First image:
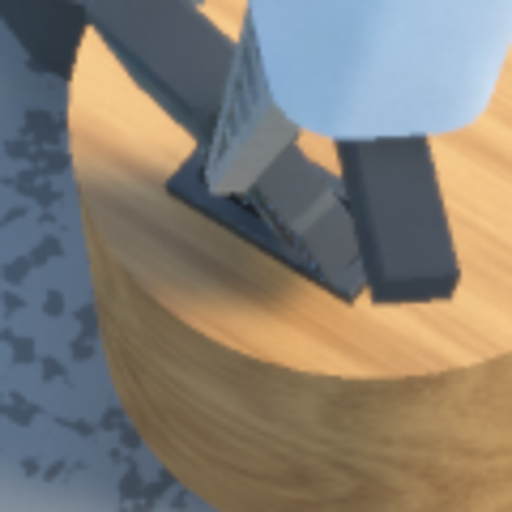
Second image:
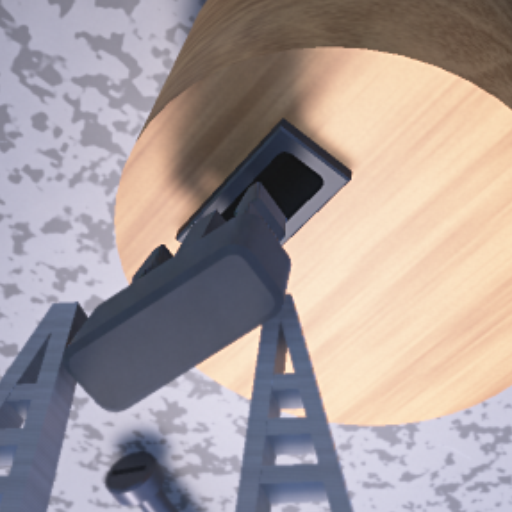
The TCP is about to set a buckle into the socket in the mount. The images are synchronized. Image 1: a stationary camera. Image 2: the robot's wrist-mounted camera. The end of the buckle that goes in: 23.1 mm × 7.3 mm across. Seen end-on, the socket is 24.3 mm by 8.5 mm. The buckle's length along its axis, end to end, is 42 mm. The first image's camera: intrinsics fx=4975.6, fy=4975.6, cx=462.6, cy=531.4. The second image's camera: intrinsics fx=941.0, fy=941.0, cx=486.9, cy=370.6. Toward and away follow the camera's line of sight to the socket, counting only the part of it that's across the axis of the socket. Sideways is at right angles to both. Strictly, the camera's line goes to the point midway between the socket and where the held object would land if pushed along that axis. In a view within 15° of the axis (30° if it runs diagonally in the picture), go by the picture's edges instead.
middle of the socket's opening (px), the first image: [288, 200]
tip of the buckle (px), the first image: [303, 220]
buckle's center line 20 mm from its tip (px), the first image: [239, 135]
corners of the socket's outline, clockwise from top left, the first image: [232, 130], [385, 224], [345, 271], [192, 177]
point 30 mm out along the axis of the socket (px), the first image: [277, 73]
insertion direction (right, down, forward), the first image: [0.02, 0.46, 0.89]
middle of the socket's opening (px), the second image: [260, 211]
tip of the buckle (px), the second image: [219, 234]
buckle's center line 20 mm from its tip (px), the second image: [200, 274]
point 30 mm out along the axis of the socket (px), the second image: [226, 335]
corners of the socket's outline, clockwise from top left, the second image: [284, 147], [328, 181], [239, 268], [195, 240]
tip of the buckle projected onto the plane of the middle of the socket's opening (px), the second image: [224, 218]
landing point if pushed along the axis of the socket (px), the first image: [304, 238]
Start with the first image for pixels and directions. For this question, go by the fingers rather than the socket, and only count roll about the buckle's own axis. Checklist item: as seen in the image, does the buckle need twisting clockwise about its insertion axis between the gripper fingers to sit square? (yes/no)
Yes
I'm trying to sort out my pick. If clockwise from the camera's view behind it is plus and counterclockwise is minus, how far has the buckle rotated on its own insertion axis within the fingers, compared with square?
-28°
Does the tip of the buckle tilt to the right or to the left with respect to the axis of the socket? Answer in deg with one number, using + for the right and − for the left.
20
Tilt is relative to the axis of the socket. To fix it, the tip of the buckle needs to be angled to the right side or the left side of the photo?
It needs to be angled to the left side.
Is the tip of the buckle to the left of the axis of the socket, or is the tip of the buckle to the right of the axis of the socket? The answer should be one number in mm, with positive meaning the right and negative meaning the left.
1.6
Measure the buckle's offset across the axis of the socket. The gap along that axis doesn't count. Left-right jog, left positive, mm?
1.6 mm
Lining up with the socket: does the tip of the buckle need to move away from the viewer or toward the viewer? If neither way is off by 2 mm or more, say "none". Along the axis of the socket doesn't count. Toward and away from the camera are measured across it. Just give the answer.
away
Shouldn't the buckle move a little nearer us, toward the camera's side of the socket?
No
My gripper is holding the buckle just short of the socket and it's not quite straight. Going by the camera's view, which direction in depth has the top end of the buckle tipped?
Away from the camera
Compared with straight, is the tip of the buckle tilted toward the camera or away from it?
The tip is tilted 5° toward the camera.
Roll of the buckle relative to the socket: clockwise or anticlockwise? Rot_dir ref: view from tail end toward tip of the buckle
clockwise
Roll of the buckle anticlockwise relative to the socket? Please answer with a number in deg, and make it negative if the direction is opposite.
-16
